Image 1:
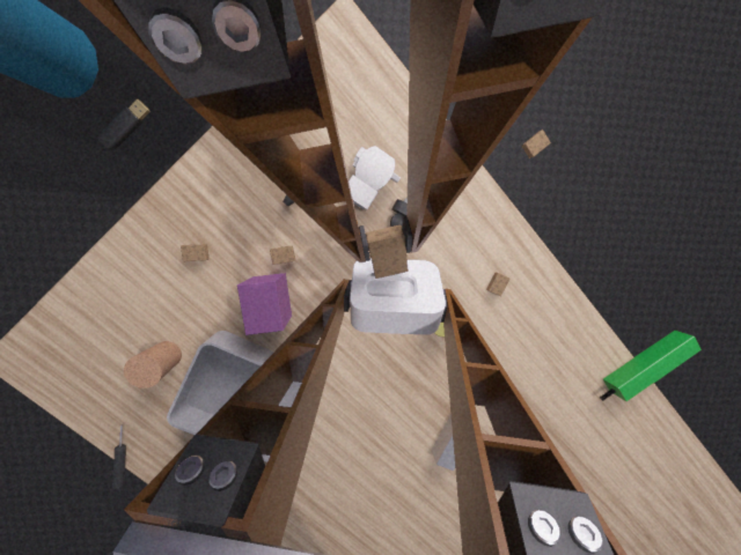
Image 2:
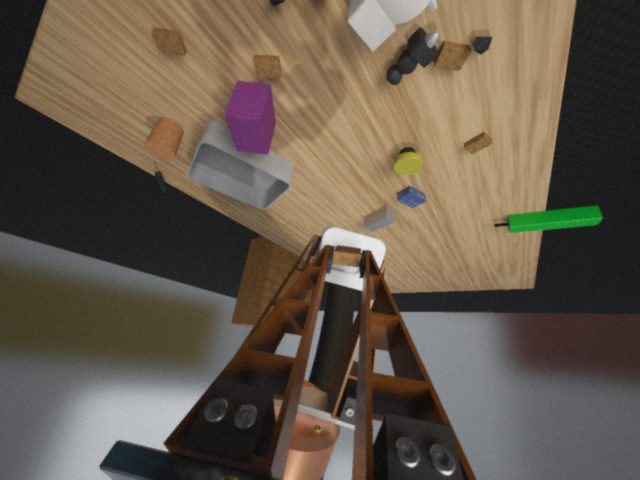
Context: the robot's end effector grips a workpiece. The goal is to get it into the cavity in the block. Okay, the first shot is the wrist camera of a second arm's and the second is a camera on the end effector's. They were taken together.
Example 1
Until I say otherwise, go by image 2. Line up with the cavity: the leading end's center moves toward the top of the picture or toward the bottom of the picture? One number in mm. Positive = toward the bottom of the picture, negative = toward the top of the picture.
6.8
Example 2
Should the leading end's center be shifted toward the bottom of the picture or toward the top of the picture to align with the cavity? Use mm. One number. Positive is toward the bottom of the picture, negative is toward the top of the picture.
6.8
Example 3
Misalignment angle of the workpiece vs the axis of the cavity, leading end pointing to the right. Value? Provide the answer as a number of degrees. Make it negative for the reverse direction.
12
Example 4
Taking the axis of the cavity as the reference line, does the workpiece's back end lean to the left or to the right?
Left
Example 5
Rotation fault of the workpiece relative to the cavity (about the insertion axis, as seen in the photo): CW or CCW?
CCW
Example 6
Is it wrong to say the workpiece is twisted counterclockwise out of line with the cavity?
No
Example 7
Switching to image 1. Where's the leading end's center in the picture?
[390, 270]
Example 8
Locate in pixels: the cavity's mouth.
[391, 284]
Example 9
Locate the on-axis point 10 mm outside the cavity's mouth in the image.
[392, 269]
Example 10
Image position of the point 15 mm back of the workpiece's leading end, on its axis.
[386, 247]
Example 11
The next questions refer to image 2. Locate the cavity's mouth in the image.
[345, 261]
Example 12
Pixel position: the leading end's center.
[348, 252]
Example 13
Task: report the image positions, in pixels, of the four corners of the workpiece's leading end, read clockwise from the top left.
[337, 245], [360, 248], [359, 258], [336, 255]
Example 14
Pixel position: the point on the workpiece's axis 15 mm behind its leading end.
[347, 256]
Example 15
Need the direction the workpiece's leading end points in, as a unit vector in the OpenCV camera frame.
[0.16, -0.13, 0.98]
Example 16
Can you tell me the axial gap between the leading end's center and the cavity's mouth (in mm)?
2.8
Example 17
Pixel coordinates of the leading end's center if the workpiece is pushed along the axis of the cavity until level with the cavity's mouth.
[347, 251]
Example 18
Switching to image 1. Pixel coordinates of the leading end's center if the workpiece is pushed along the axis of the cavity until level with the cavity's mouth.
[390, 275]
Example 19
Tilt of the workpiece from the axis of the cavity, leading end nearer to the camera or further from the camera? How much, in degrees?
3° further
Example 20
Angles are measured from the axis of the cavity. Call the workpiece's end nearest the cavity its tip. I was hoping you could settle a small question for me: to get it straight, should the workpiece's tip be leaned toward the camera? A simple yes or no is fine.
Yes
